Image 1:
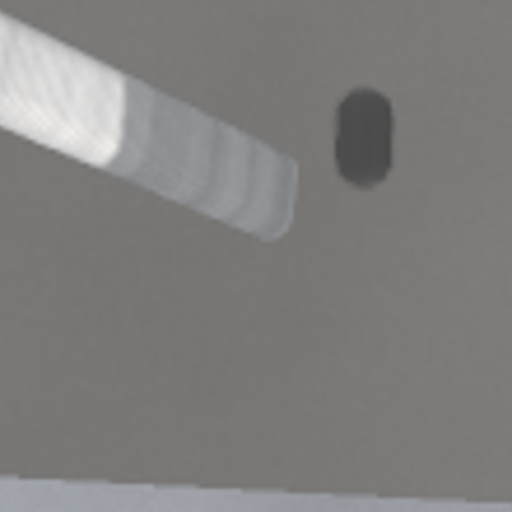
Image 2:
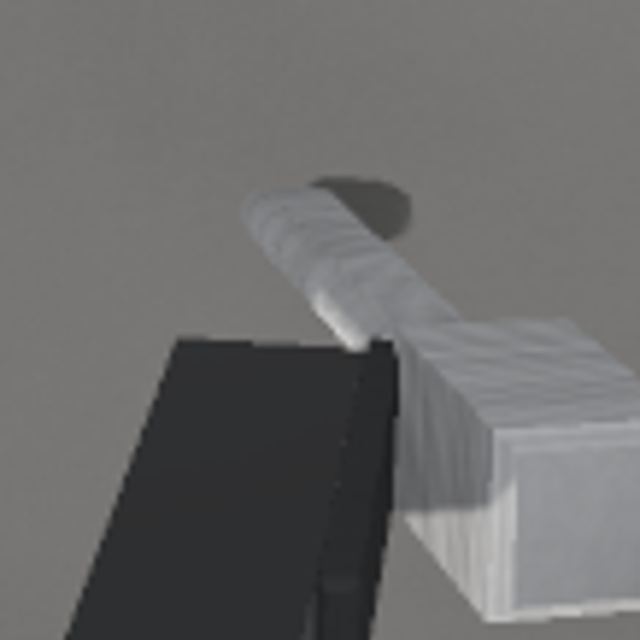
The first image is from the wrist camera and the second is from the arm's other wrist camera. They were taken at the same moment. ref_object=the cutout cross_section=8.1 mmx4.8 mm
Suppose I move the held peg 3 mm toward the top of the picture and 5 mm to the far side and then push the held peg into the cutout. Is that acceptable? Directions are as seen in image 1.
No. That move goes the wrong way. Tilt the held peg's tail end 20 degrees toward the bottom of the picture and 8 degrees to the near side, pivoting on its leading end. Roll it 3 degrees clockwise, as seen from its tail end. Shift the held peg 3 mm toward the top of the picture and 5 mm to the near side. Then slide it straight in.
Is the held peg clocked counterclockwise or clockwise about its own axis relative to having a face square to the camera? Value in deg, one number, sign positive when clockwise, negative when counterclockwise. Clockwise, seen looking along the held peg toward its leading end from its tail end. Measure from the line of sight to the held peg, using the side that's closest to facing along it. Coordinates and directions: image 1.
-23
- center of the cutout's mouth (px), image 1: (362, 138)
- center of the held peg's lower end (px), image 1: (274, 195)
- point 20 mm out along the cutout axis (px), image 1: (280, 153)
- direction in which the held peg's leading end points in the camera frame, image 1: [0.36, 0.32, 0.87]
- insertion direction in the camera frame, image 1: [0.18, 0.01, 0.98]
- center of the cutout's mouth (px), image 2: (356, 211)
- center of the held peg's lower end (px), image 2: (290, 213)
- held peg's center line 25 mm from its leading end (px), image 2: (376, 302)
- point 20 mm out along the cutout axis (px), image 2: (329, 329)
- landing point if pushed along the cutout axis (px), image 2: (306, 157)
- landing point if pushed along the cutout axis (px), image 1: (316, 185)
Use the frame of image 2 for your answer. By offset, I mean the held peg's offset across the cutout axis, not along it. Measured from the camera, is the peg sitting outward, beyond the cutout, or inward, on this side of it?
Inward
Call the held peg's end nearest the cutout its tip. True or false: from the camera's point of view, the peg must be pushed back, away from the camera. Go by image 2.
True
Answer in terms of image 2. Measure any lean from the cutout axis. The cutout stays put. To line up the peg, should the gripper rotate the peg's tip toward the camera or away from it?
Rotate the tip 15° toward the camera.
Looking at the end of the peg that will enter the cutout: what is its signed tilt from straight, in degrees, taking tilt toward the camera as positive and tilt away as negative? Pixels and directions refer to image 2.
-15°
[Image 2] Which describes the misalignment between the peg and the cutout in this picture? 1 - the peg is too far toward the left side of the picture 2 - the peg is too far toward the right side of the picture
1
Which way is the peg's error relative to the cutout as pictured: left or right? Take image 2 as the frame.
Left
